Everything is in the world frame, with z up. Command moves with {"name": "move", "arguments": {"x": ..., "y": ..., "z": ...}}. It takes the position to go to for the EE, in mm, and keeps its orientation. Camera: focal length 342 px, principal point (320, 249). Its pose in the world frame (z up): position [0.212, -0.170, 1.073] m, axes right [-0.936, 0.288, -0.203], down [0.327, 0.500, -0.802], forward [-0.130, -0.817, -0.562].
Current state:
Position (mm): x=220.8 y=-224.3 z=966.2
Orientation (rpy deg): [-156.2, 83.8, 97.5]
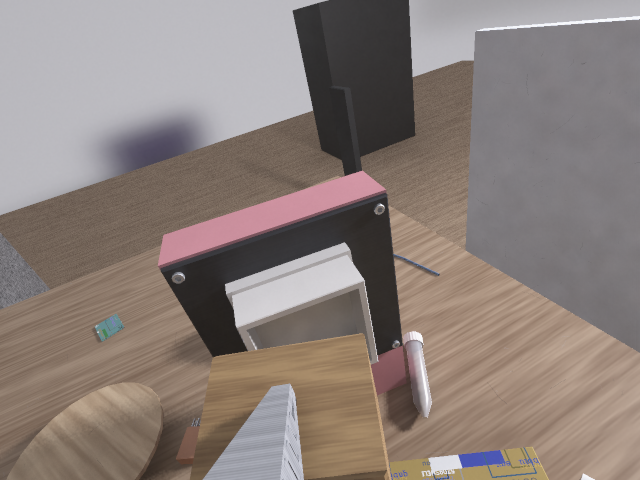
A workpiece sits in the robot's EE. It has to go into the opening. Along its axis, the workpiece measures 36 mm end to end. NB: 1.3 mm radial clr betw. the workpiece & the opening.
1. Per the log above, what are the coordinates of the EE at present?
x=220.8 y=-224.3 z=966.2
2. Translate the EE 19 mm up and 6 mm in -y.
{"name": "move", "arguments": {"x": 220.8, "y": -230.3, "z": 985.2}}
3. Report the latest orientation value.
[-156.2, 83.8, 97.5]
